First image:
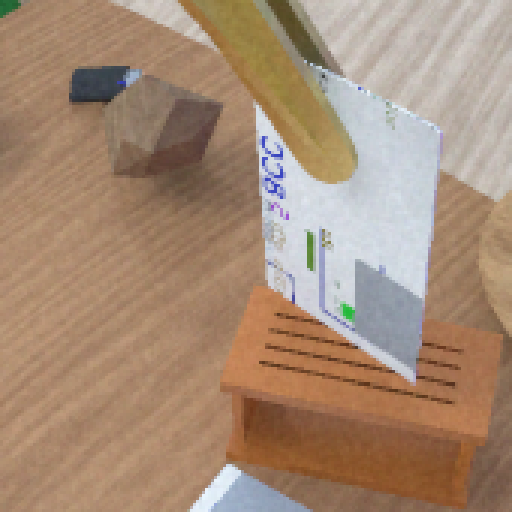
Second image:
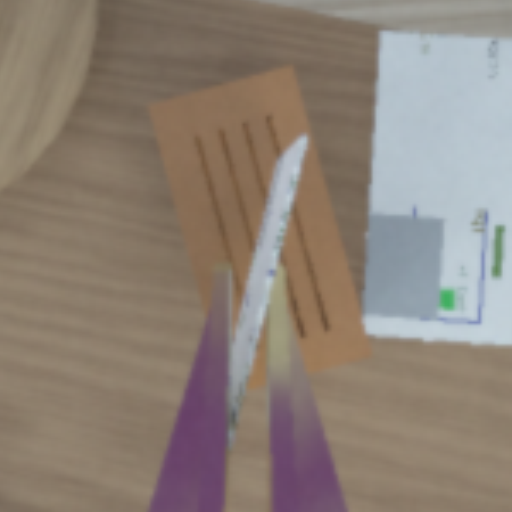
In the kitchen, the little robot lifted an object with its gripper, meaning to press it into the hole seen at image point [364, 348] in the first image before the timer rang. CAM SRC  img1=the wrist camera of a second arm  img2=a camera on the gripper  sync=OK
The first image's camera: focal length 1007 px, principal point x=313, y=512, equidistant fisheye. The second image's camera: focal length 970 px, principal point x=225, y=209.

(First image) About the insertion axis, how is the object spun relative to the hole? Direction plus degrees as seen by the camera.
CW 29°

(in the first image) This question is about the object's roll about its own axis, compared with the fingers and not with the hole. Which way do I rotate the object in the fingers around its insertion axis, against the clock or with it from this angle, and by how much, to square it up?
Against the clock, 14°

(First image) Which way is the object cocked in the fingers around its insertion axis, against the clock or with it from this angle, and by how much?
With the clock, 14°

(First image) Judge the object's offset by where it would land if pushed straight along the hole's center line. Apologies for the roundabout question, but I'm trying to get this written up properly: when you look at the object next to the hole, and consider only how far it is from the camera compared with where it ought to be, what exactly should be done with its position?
Move it closer to the camera

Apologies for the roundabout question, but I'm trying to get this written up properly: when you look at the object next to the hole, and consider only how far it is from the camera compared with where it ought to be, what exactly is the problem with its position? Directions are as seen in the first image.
It's too far from the camera

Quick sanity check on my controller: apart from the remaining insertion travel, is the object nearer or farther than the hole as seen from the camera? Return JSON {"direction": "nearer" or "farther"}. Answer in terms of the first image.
{"direction": "farther"}

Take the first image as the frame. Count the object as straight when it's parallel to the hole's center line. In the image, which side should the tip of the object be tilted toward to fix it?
Left

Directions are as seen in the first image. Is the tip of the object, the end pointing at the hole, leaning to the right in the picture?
Yes

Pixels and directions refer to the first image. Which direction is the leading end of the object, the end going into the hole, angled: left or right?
right

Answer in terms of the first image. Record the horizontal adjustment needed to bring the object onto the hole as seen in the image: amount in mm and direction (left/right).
7.5 mm right

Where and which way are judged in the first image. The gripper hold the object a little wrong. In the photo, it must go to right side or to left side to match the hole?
Right side

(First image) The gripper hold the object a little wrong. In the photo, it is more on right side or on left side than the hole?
Left side
